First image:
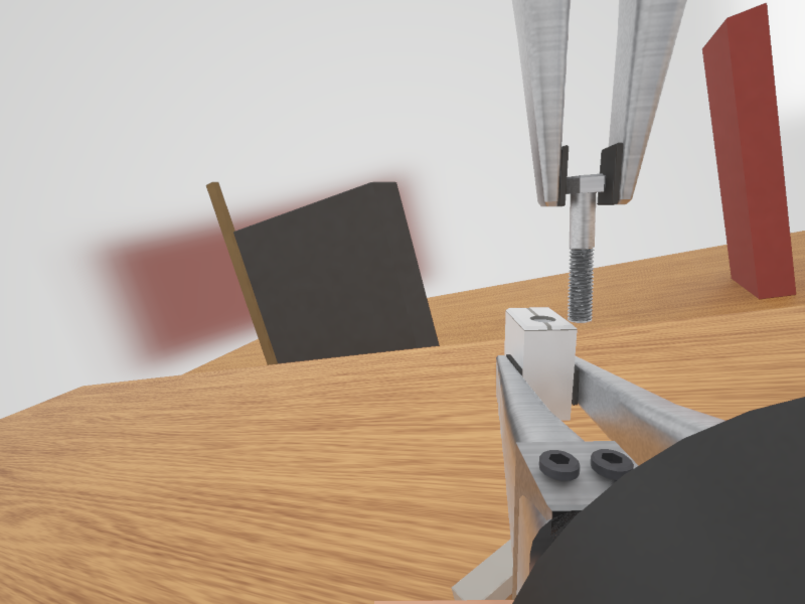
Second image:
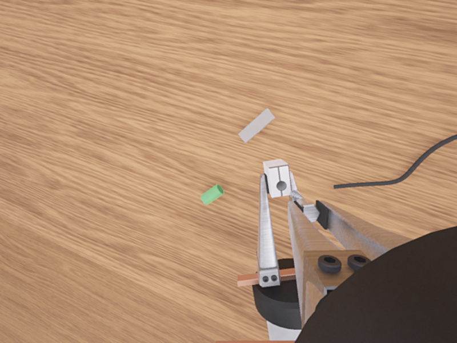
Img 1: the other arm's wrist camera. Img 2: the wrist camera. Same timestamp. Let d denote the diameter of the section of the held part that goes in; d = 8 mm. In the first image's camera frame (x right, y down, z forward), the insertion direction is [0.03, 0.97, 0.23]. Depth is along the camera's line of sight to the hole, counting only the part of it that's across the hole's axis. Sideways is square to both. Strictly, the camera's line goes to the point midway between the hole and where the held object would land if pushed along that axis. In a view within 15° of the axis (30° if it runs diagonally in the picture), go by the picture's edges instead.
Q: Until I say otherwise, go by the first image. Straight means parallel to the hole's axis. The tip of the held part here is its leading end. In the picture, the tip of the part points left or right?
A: right

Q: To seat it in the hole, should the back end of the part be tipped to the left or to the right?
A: right

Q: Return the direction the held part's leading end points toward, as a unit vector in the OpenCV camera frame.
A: [0.07, 0.97, 0.22]

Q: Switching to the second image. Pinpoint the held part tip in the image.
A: (294, 193)

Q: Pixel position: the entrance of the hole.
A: (281, 185)

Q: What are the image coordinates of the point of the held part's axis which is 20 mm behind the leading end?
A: (299, 200)

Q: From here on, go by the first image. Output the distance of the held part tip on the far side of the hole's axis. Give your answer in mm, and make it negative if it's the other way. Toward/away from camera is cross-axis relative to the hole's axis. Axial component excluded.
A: -4.1

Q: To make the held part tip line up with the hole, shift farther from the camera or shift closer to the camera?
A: farther

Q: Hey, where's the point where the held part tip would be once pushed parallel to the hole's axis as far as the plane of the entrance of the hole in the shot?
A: (579, 324)

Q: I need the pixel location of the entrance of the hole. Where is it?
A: (542, 318)

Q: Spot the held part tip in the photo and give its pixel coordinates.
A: (579, 320)

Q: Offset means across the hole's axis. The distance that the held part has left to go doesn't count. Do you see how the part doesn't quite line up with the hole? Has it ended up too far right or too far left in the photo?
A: It's ended up too far right.

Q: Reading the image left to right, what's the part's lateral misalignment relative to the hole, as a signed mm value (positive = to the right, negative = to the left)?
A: +12.2 mm

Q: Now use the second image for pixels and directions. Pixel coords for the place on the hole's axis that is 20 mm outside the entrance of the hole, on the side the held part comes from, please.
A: (286, 192)

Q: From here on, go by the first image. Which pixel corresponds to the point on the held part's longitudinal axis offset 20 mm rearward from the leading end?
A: (581, 262)

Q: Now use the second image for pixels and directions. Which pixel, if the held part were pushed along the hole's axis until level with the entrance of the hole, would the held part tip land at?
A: (293, 193)

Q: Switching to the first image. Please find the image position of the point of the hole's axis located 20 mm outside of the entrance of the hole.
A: (545, 264)
